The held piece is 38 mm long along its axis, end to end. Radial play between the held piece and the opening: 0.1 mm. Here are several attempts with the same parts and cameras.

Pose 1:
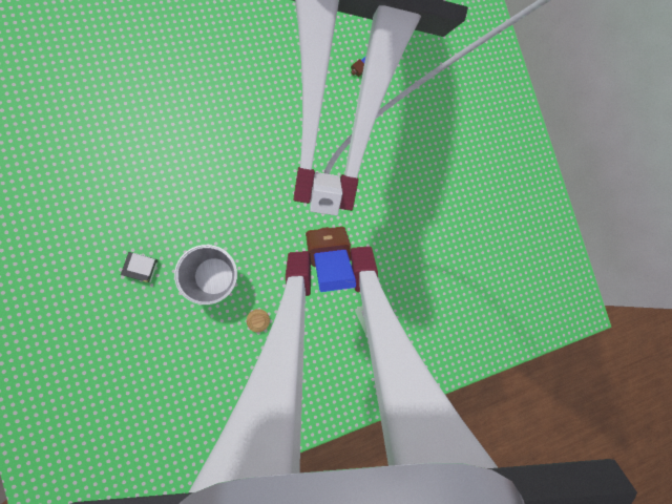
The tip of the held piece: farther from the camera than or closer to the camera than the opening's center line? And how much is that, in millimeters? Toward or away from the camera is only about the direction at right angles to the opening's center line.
farther, 5.9 mm
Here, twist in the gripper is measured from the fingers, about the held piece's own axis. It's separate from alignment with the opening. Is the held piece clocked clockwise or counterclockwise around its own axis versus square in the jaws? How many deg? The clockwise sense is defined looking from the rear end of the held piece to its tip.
0°
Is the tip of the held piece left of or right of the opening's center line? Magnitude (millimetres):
left, 1.1 mm
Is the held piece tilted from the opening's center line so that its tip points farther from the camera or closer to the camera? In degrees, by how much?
closer, 1°

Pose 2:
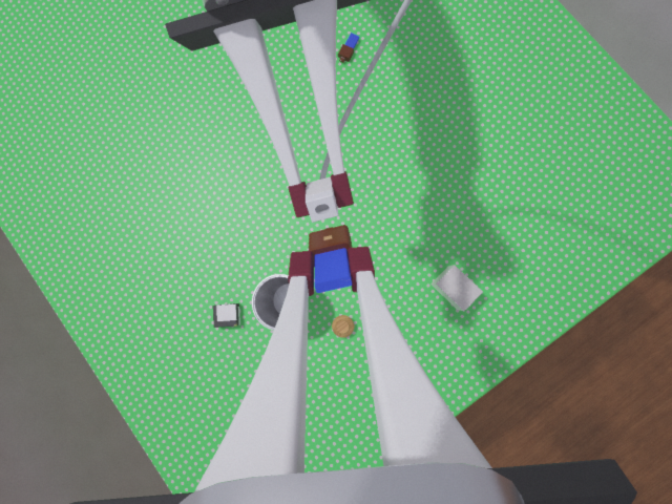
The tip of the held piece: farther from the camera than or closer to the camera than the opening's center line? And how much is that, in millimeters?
farther, 2.4 mm
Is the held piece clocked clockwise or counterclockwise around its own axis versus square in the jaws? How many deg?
counterclockwise, 10°
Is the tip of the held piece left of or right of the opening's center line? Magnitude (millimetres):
right, 2.7 mm
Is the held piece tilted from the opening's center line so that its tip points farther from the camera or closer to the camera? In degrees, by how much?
0°

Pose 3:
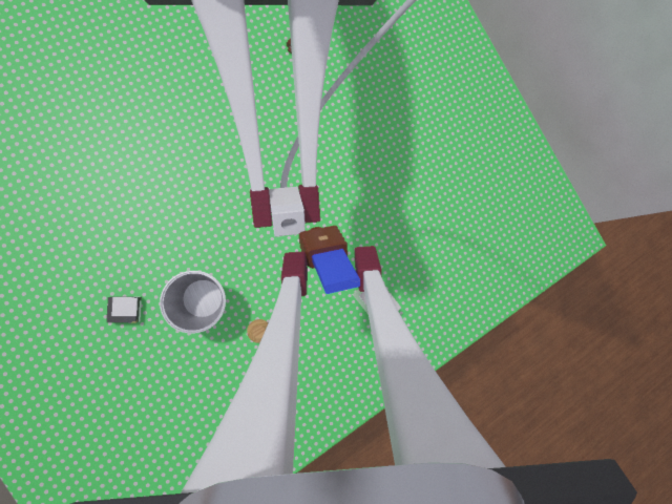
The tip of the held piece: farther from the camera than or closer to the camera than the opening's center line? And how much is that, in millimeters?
farther, 6.2 mm
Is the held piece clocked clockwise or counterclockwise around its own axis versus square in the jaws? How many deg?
0°
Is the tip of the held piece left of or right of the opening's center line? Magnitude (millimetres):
right, 9.8 mm

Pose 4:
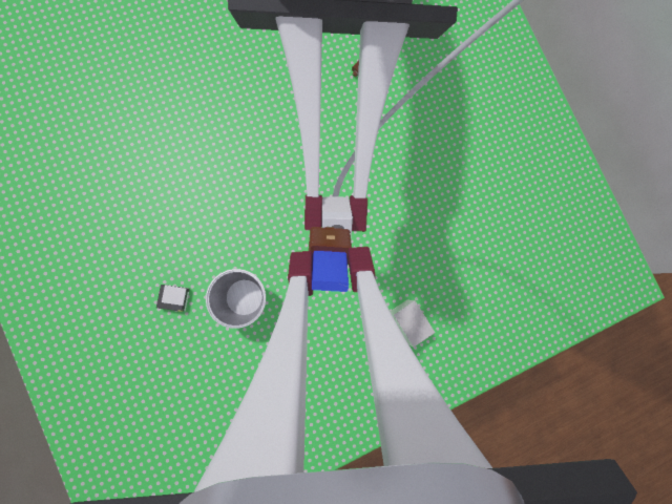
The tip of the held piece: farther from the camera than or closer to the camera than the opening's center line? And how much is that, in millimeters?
closer, 3.4 mm
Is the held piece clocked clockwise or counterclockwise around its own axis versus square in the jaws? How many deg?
clockwise, 9°
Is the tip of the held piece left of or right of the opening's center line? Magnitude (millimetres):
left, 3.3 mm
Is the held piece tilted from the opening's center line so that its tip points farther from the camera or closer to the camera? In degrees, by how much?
closer, 1°
